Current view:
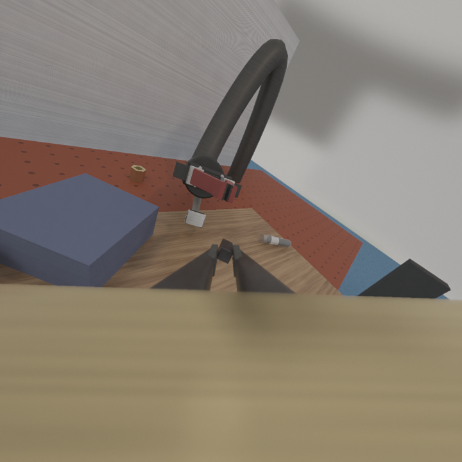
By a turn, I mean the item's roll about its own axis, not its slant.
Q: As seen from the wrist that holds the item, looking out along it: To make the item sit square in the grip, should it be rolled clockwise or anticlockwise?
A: Anticlockwise
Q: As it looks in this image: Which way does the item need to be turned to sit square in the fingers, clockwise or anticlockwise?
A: Anticlockwise
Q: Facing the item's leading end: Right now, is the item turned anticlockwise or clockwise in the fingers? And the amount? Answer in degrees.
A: Anticlockwise, 23°
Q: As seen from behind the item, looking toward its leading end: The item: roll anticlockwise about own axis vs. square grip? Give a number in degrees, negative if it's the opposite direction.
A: -23
